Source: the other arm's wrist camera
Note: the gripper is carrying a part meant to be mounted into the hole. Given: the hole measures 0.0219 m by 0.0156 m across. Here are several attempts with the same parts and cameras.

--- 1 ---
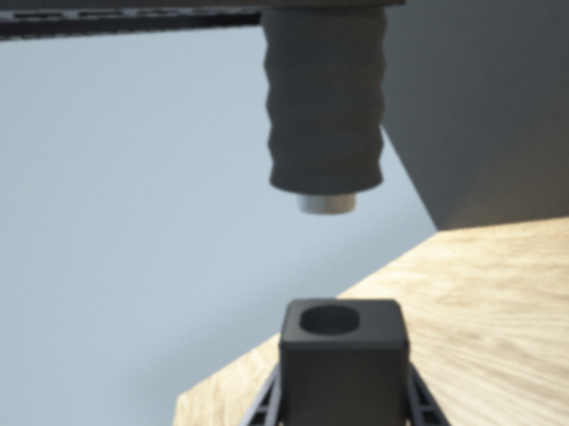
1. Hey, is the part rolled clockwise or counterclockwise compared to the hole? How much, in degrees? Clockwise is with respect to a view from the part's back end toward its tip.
0°

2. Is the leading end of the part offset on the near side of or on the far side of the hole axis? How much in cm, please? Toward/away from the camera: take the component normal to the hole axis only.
Far side, 0.65 cm
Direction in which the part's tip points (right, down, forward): [0.00, 0.91, 0.41]

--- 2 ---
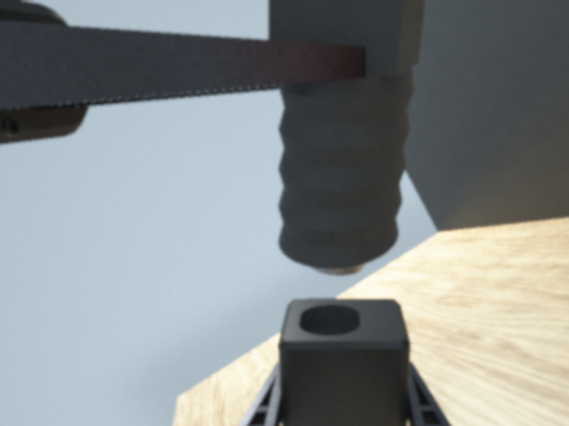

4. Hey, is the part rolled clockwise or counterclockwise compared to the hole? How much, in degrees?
Clockwise, 14°

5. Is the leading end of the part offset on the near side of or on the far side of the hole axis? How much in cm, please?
Far side, 0.05 cm
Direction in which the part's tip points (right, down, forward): [-0.06, 0.86, 0.50]
